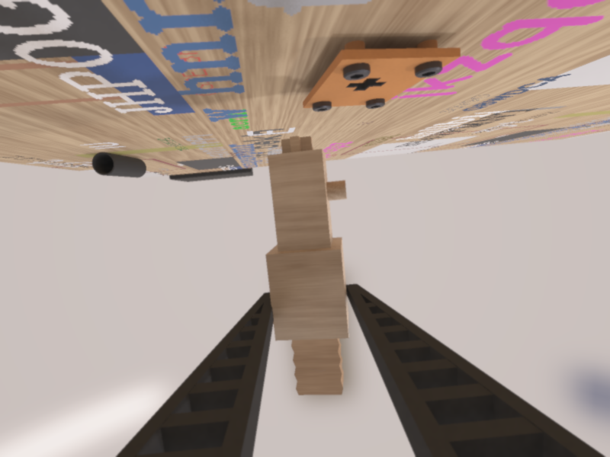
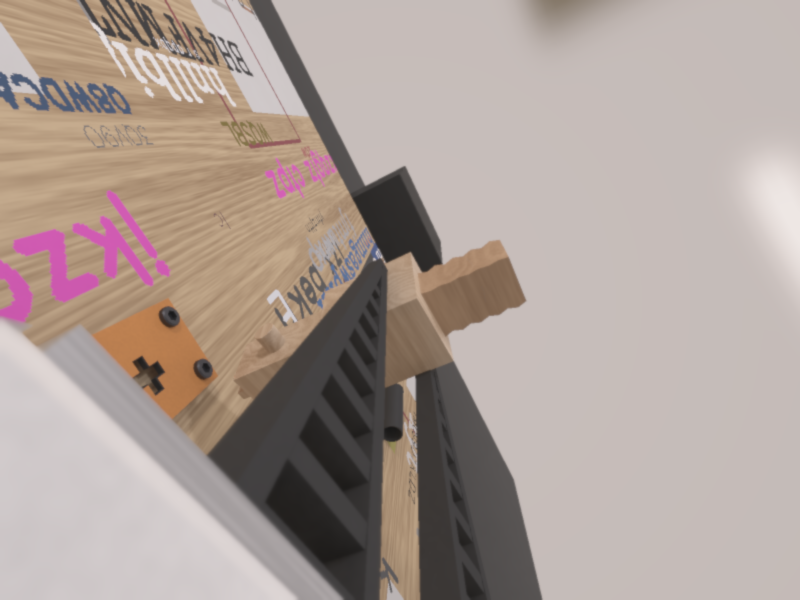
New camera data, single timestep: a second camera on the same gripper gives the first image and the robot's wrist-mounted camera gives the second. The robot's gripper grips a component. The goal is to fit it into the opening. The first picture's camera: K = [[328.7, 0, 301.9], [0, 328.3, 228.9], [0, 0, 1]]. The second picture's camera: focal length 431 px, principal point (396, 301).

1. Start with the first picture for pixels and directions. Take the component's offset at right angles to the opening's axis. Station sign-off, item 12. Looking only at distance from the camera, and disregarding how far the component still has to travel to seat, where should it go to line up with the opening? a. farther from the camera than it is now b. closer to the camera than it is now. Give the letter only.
b

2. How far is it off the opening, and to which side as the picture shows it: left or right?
23.6 mm to the left

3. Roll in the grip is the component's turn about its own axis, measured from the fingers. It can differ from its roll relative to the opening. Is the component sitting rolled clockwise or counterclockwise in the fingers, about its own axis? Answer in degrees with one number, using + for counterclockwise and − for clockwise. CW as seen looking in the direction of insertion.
+8

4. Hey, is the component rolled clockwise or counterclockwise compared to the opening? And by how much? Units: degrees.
19° counterclockwise

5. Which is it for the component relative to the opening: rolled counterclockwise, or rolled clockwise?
Counterclockwise
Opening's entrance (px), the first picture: (366, 84)
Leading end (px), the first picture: (296, 138)
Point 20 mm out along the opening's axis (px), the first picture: (370, 152)
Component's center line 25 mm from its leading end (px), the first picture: (303, 209)
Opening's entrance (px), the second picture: (148, 375)
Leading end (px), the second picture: (244, 384)
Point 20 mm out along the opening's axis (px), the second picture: (204, 350)
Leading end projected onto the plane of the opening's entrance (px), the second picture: (216, 396)
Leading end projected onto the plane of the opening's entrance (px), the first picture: (293, 104)
